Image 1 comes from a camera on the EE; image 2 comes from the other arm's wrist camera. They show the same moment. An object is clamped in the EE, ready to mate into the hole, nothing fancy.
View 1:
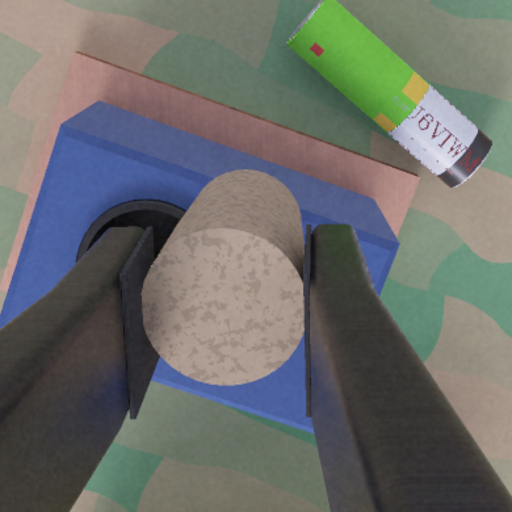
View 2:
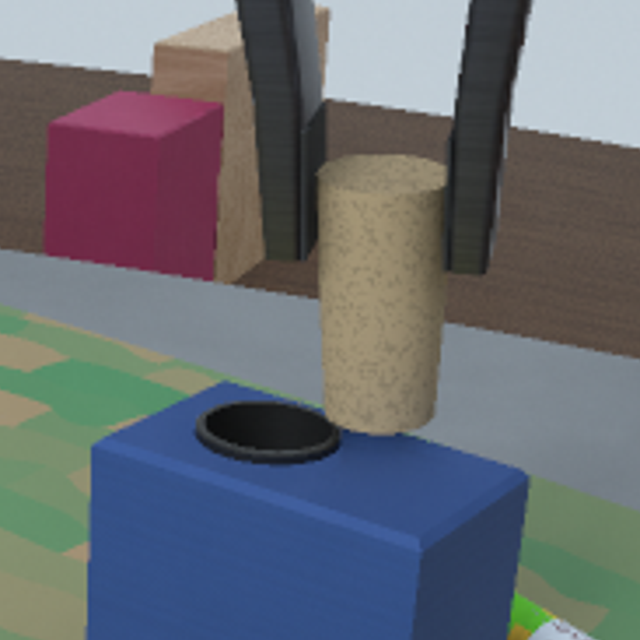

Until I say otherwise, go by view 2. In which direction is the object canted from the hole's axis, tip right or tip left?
Right
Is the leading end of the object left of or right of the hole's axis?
Right
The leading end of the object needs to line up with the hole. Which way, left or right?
Left
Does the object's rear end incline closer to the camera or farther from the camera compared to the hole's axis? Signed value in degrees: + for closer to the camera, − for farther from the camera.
3
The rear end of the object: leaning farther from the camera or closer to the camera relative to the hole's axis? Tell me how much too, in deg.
3° closer
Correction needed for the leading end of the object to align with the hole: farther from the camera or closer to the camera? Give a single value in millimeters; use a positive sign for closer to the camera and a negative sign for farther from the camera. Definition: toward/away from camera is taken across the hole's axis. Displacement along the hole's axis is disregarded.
6.2
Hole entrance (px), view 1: (146, 270)
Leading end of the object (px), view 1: (246, 223)
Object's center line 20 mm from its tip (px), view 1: (237, 256)
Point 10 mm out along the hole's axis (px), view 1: (141, 284)
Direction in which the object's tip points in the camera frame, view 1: [0.01, -0.29, 0.96]
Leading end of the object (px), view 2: (379, 410)
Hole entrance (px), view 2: (268, 425)
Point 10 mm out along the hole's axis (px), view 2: (272, 373)
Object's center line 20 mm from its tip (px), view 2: (382, 307)
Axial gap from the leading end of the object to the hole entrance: 2.4 mm
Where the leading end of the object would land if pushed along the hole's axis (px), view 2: (378, 423)
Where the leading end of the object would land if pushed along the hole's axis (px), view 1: (246, 221)
